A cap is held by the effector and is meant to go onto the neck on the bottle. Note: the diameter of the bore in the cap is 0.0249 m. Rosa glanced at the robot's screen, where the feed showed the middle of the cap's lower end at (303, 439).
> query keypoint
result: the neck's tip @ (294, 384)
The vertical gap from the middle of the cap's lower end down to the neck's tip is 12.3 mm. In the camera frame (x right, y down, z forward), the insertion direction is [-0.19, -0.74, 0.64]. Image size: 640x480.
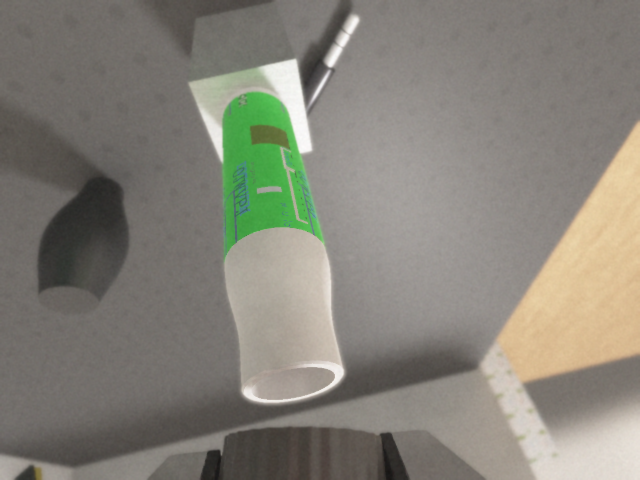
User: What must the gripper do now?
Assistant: Tilt the cap's rear end 11° right and 4° toward the camera, pivoting on its leading end. Shift the cap 5.8 mm away from the camera. Then push it straight on.

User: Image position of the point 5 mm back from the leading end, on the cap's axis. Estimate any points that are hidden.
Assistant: (302, 471)

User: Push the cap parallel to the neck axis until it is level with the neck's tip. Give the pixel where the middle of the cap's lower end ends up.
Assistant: (294, 375)

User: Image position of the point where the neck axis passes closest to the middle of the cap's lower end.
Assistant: (302, 446)

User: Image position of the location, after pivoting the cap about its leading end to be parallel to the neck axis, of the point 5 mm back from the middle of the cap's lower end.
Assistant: (308, 470)
